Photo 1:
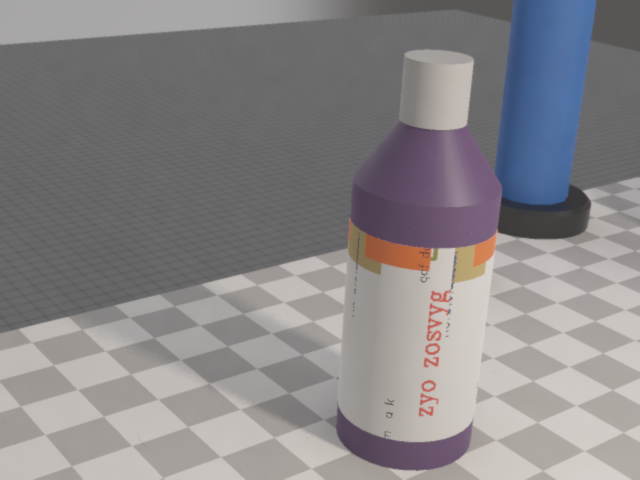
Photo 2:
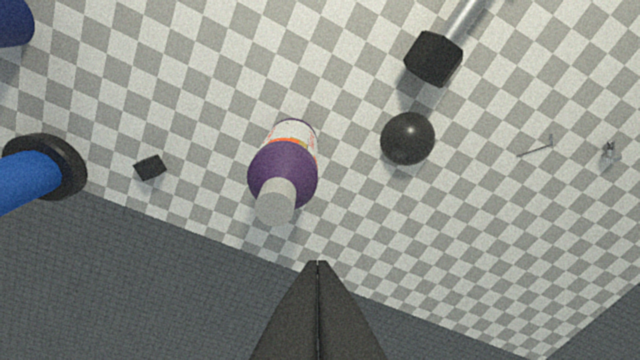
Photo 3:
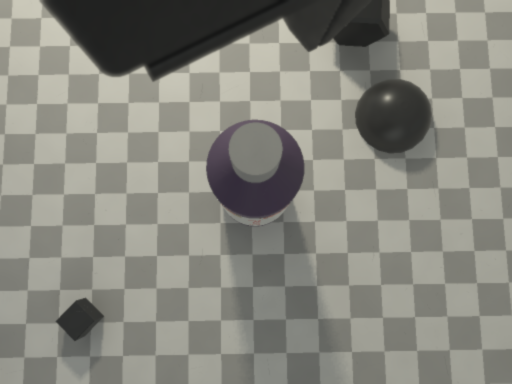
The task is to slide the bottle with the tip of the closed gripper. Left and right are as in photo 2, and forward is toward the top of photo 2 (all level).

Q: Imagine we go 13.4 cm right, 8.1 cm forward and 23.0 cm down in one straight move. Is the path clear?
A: No
